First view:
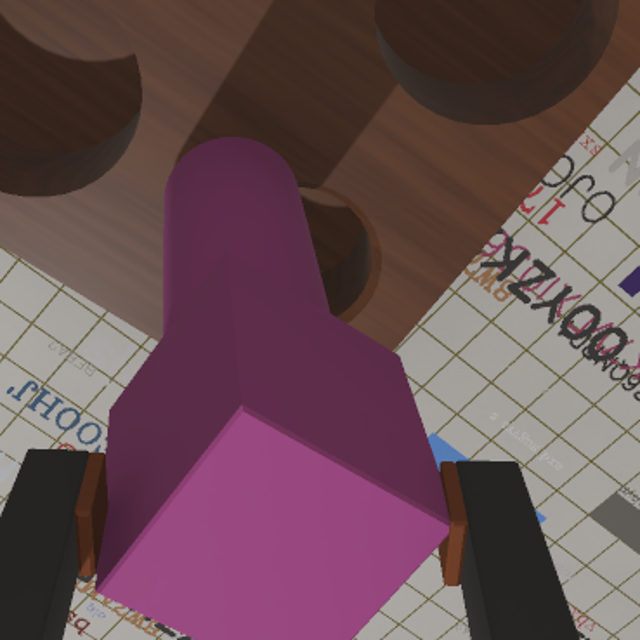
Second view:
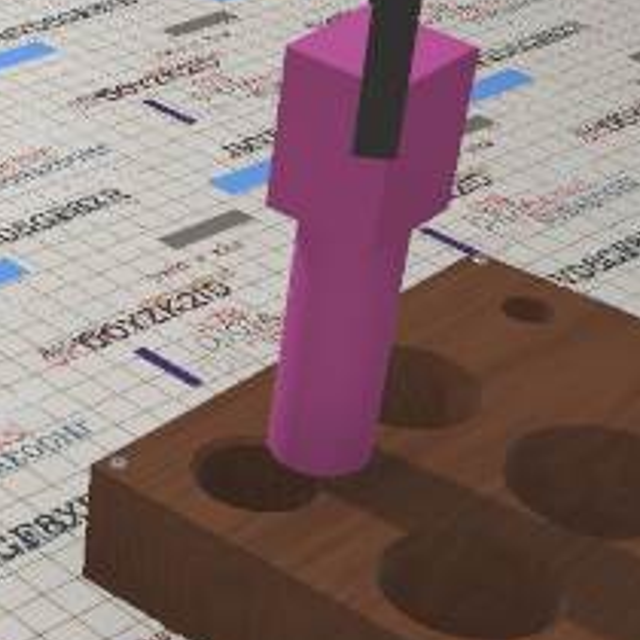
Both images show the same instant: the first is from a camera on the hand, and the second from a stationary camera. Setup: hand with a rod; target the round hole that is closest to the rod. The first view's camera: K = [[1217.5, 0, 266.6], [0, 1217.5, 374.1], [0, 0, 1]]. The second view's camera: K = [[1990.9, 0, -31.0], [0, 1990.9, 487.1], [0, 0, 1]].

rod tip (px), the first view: [231, 202]
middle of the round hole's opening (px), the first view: [294, 263]
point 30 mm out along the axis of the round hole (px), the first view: [295, 326]
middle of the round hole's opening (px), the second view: [259, 472]
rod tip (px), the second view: [319, 444]
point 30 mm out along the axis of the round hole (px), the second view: [271, 380]
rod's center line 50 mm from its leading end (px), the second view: [343, 295]
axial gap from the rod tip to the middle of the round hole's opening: 3.0 mm
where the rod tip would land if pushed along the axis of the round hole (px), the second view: [318, 453]
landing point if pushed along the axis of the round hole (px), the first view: [232, 197]
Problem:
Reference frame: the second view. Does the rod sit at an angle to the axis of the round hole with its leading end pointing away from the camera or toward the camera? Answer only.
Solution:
away
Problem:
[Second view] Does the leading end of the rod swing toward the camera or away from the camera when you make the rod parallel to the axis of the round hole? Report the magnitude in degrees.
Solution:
toward, 5 degrees
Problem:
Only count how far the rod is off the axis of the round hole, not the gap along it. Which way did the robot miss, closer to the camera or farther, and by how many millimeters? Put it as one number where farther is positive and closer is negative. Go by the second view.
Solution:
+14.2 mm
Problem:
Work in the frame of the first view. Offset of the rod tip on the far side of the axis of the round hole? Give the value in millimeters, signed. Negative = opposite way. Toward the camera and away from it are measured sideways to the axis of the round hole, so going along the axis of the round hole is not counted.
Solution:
-15.0
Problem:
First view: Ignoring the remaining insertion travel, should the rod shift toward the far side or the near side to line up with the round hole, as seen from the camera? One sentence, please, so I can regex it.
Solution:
It should shift toward the far side.
